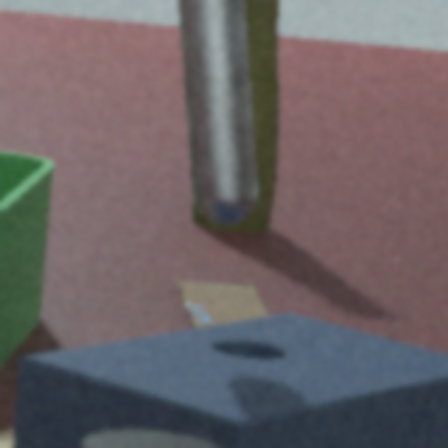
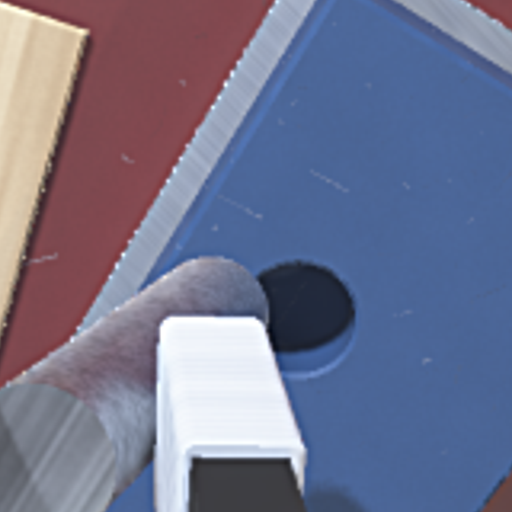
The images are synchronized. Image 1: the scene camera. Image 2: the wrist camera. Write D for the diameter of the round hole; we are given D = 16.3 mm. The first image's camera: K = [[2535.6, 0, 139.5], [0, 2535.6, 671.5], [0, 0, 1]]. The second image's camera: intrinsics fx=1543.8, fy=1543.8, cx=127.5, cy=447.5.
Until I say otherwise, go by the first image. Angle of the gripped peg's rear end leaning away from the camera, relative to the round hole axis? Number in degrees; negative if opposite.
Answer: 4

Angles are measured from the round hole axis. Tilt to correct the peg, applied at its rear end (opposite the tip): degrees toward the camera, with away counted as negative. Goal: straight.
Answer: 4°

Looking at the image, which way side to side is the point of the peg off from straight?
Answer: Right

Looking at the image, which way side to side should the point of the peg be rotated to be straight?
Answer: Left

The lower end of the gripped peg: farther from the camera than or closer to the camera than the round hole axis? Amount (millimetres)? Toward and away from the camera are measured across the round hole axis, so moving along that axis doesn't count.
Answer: farther, 10.2 mm

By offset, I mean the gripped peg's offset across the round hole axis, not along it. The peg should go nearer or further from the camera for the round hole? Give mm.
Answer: Nearer, 10.2 mm.

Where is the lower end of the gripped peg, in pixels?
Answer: (227, 224)

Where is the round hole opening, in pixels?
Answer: (249, 349)

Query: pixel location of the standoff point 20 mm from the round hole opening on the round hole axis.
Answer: (260, 259)

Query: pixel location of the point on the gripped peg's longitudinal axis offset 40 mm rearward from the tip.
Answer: (213, 37)

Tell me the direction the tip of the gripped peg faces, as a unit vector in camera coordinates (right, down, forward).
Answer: [0.08, 0.96, 0.26]

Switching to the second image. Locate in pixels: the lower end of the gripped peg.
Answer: (224, 303)

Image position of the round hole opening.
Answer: (297, 320)

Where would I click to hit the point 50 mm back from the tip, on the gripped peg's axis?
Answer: (93, 415)

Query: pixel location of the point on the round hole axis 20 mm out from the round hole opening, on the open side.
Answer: (294, 364)

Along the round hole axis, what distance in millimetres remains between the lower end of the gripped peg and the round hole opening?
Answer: 25.0 mm

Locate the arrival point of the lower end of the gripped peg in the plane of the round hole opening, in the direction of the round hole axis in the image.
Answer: (234, 254)

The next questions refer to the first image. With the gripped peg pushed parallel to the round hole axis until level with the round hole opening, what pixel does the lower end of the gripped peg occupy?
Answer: (214, 335)
